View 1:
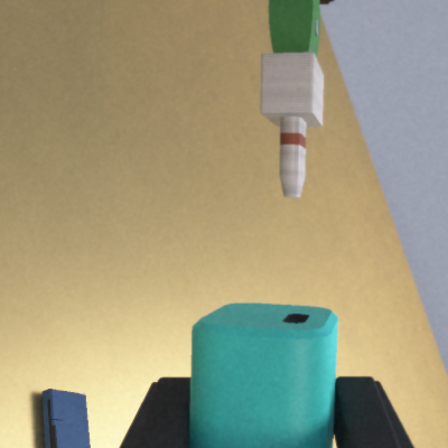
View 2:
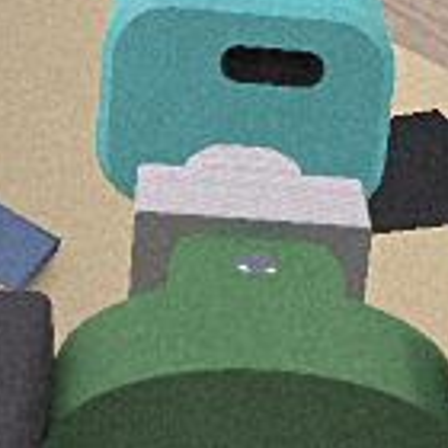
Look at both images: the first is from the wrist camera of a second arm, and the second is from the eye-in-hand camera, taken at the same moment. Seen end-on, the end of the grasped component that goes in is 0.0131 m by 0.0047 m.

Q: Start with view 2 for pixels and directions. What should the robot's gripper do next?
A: Shift the grasped component 4.0 mm right and 1.9 mm to the near side. Then guide it straight in.
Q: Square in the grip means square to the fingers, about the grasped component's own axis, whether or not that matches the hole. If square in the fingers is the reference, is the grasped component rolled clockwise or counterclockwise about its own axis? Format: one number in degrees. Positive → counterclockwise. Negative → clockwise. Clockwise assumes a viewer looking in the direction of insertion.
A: -6
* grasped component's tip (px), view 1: [292, 196]
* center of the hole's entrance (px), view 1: [296, 318]
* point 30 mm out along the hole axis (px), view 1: [300, 182]
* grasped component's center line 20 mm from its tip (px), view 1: [293, 106]
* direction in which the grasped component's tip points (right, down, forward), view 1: [-0.02, 1.00, 0.09]
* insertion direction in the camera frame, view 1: [-0.03, 1.00, 0.07]
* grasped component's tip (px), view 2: [242, 158]
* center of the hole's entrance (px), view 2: [272, 66]
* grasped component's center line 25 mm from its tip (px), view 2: [248, 252]
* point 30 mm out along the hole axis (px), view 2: [277, 151]
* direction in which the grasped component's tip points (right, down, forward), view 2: [0.00, -0.29, 0.96]
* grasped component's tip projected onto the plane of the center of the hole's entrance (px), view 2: [241, 82]
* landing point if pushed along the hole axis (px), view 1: [288, 315]
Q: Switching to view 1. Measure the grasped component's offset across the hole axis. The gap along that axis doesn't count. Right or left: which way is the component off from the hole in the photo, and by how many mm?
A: Left, 1.9 mm
